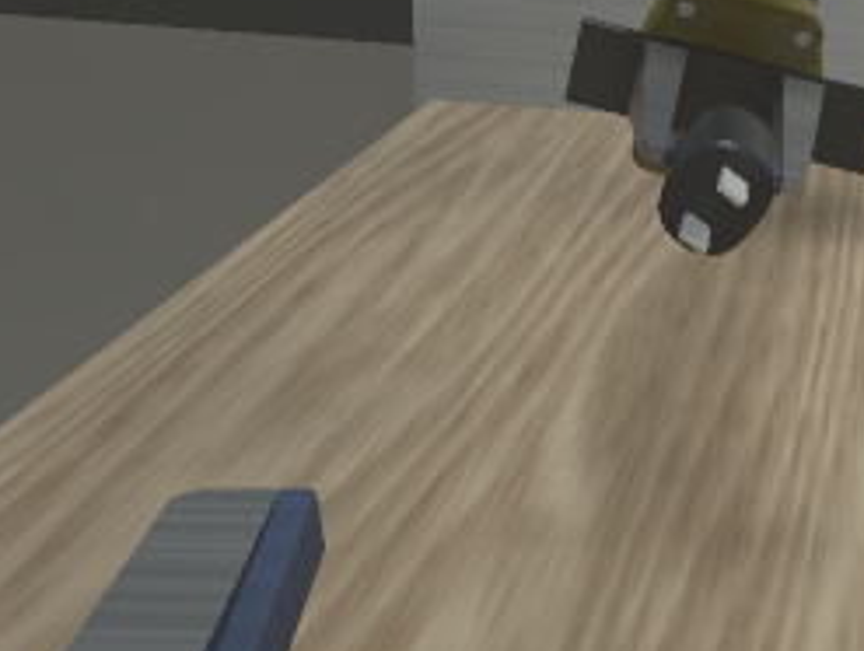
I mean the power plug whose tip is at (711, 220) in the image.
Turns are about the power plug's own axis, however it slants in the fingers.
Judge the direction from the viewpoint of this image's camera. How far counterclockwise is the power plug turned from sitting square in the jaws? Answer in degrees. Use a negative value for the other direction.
-25

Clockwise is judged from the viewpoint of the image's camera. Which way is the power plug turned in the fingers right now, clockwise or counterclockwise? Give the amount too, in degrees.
25 degrees clockwise

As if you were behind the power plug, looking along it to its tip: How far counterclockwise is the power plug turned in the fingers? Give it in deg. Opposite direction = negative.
25

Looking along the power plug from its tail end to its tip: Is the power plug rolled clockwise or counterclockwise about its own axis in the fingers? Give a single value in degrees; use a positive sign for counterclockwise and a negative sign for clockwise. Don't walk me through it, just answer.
25
